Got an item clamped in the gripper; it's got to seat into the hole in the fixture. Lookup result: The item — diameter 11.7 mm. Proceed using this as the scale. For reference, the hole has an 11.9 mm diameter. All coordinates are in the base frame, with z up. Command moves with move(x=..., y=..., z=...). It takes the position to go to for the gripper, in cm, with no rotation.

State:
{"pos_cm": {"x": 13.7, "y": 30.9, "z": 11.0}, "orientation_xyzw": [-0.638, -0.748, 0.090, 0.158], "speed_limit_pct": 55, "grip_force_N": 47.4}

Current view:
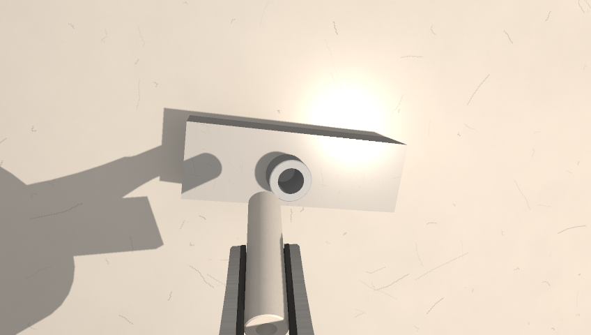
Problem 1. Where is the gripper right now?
{"x": 13.7, "y": 30.9, "z": 11.0}
